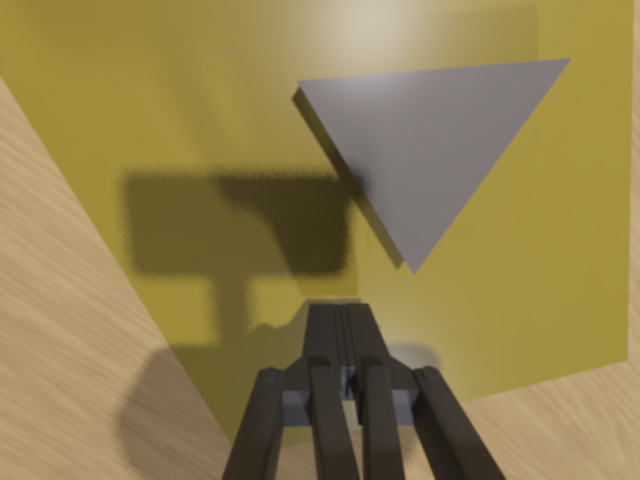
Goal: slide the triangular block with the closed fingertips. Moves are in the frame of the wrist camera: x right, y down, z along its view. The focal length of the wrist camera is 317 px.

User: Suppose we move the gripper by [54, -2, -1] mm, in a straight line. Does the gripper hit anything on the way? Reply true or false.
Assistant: false

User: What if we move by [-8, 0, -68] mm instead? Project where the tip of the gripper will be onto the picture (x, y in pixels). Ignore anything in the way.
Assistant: [318, 403]

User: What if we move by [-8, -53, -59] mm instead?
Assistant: [317, 145]

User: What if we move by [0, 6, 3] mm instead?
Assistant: [338, 328]

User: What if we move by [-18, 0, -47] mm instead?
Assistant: [279, 360]
